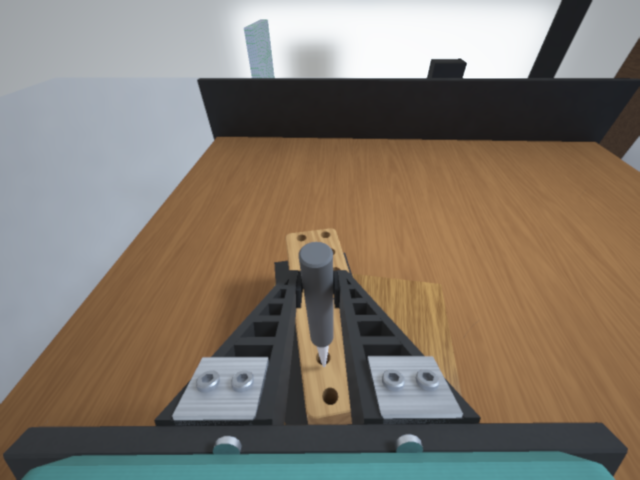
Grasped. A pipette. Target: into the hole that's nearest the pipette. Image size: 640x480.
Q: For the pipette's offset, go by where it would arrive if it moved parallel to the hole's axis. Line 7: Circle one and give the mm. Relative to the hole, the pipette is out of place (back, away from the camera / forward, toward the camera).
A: Forward, toward the camera, 8 mm
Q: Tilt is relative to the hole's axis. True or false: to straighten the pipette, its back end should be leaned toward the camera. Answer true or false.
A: false
